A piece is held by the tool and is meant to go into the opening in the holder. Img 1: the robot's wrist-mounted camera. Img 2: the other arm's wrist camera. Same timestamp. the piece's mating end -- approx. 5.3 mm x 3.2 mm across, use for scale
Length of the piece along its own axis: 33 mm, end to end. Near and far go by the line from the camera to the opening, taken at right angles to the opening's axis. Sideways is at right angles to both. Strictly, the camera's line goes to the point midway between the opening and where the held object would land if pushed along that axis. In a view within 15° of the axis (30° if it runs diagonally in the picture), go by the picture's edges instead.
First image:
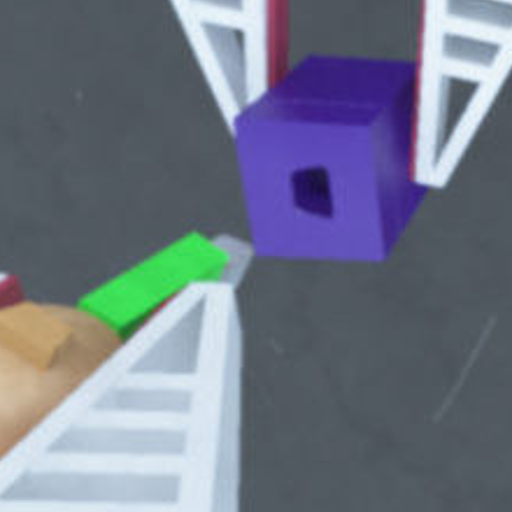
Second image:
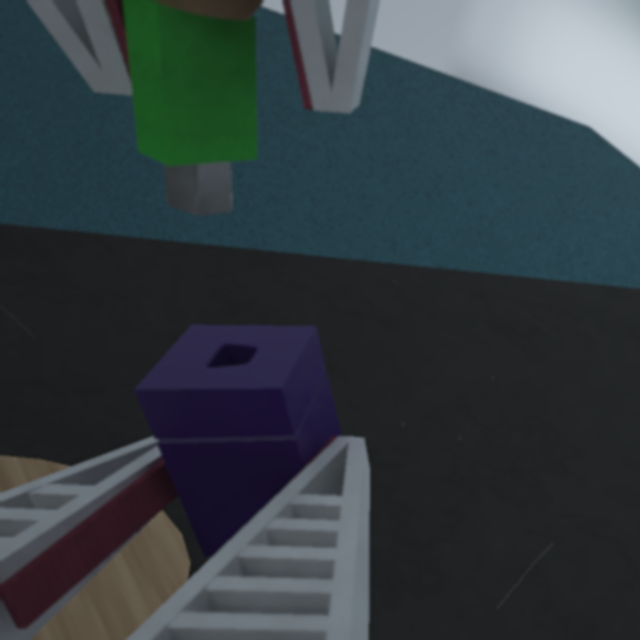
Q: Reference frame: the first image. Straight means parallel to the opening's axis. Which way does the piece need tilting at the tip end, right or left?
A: Left
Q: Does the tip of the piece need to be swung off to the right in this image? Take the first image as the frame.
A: No.
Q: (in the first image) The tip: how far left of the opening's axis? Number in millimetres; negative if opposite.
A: 2
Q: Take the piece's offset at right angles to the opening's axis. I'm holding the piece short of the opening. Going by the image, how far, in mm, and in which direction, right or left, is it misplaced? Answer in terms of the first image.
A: 2 mm, left
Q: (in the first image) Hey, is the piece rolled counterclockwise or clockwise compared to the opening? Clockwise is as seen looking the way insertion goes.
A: clockwise
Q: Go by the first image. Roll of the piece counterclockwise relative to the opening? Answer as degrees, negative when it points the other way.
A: -31
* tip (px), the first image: x=231, y=258
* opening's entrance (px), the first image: x=311, y=192
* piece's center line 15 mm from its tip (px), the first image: x=113, y=335
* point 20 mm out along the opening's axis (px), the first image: x=236, y=279
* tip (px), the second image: x=204, y=207
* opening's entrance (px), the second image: x=234, y=354
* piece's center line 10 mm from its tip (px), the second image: x=198, y=103
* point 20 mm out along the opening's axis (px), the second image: x=176, y=171
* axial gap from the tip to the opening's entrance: 17 mm
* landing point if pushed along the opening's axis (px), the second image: x=249, y=356
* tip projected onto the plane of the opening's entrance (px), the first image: x=294, y=187
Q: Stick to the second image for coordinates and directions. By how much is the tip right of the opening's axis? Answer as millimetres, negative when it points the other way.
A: 1
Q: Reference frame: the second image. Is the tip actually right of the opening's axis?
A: yes
